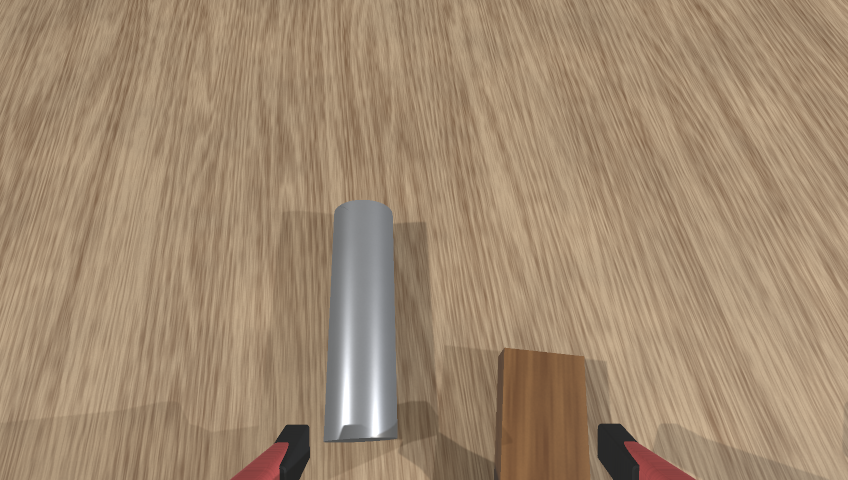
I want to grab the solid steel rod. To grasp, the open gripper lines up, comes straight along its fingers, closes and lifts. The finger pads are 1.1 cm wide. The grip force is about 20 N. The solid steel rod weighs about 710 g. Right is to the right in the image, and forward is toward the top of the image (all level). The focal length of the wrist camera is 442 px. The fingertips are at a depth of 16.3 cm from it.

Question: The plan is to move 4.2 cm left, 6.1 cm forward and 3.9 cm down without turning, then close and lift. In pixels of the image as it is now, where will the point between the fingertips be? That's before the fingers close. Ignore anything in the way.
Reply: [364, 313]

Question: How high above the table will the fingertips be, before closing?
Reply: 0.9 cm

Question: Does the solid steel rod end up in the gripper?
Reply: Yes

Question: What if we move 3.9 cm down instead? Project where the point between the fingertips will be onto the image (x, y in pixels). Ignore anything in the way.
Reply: [448, 445]

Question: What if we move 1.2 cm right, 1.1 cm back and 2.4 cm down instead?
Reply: [481, 473]
